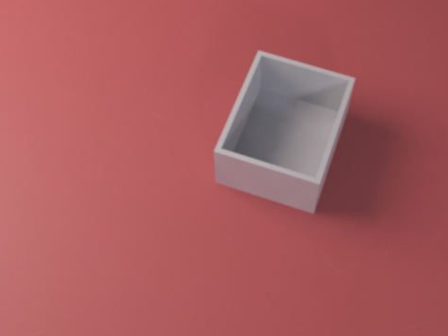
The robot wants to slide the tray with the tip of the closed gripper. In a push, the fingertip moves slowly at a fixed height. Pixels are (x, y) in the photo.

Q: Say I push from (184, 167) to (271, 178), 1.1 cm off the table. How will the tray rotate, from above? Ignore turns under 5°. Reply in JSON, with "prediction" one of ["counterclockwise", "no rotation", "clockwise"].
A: {"prediction": "counterclockwise"}
